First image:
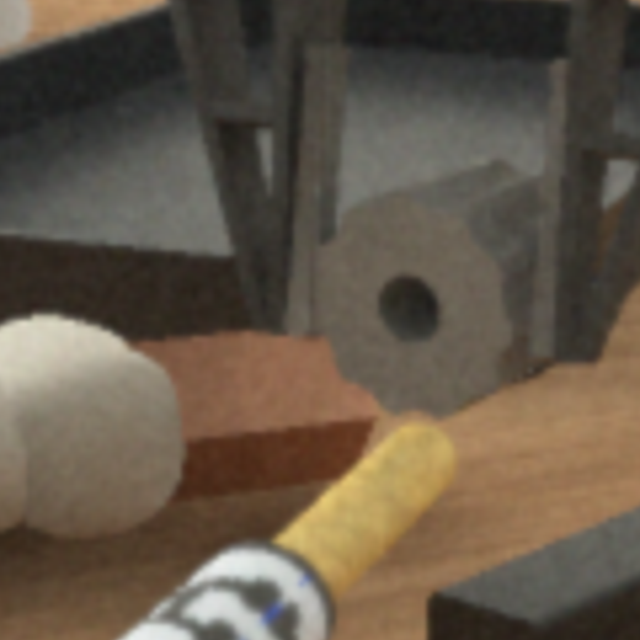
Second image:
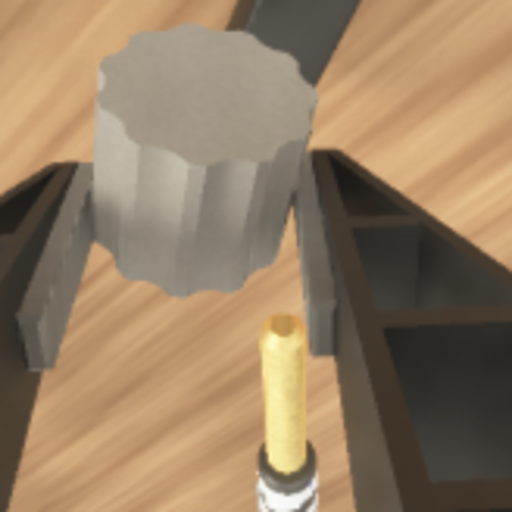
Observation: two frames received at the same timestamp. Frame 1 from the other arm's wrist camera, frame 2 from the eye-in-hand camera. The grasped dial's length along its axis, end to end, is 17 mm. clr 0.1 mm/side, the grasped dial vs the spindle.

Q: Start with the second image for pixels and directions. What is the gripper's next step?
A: Tilt the grasped dial's rear end 11° left and 2° to the far side, pivoting on its leading end. Shift the grasped dial 10 mm right and 4 mm to the far side. Then guide it straight on.
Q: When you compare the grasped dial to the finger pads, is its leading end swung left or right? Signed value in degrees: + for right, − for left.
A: -11
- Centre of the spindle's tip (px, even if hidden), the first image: [425, 455]
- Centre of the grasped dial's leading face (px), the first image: [409, 309]
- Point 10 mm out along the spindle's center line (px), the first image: [462, 419]
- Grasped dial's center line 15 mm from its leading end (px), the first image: [489, 270]
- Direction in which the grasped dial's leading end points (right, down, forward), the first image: [-0.39, 0.35, -0.85]
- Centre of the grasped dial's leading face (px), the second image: [188, 217]
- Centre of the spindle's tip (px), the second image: [282, 326]
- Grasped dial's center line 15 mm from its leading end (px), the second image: [205, 107]
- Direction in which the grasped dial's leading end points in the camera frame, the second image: [-0.15, 0.76, 0.63]
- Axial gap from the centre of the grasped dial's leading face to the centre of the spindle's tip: 26 mm
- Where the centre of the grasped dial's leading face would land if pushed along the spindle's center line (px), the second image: [208, 360]
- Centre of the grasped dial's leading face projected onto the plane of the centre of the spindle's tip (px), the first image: [308, 387]
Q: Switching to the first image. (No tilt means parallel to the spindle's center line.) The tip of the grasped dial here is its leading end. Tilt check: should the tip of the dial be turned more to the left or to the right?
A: right
